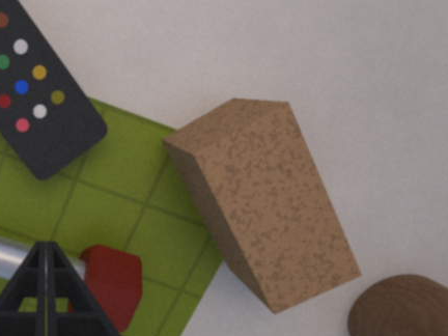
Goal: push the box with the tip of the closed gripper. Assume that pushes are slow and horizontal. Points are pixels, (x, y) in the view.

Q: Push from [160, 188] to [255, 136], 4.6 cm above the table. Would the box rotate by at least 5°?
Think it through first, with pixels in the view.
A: In the view, it goes mostly right.
The center of mass is at [252, 201]. Projected to the push's height, it's at [271, 212].
The push's line passes above the center of mass.
Pushing right, above the center of mass, turns it clockwise.
Answer: Yes.
